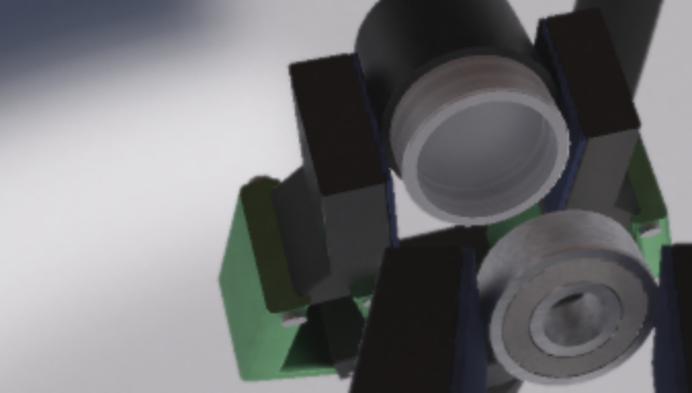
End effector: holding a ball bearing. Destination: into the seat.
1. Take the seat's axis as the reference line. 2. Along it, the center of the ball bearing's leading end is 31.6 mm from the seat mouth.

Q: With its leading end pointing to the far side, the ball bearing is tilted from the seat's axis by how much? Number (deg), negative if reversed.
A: 10
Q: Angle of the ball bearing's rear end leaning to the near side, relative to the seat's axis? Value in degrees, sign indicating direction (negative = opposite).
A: 10
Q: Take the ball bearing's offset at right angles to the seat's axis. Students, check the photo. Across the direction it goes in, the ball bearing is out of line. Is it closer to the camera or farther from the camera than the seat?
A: Closer
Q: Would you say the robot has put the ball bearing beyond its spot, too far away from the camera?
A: No
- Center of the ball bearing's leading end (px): (559, 282)
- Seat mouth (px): (488, 162)
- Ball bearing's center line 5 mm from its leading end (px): (569, 305)
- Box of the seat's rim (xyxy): [416, 101, 557, 217]
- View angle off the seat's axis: 42°
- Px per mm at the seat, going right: 6.5
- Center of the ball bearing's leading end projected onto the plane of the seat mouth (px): (493, 136)
